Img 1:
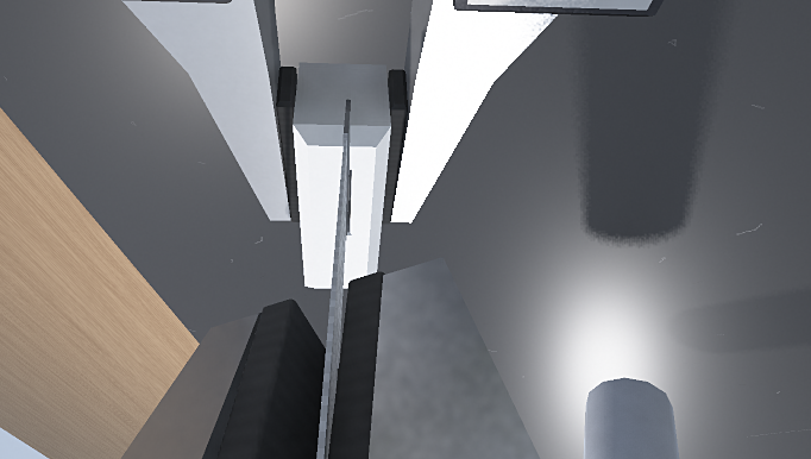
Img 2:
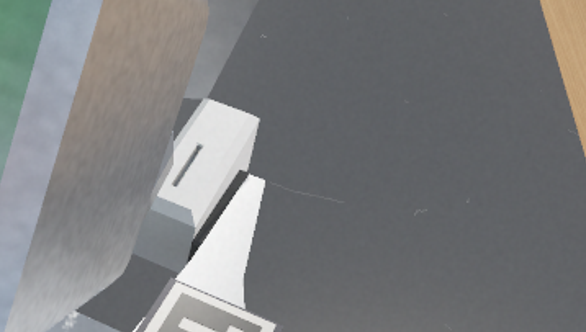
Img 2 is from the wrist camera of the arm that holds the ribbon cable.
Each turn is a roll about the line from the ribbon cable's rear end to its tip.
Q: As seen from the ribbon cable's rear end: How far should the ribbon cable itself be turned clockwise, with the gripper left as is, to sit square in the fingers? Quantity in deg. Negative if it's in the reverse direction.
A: -25

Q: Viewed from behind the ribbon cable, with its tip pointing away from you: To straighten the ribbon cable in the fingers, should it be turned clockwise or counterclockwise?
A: counterclockwise
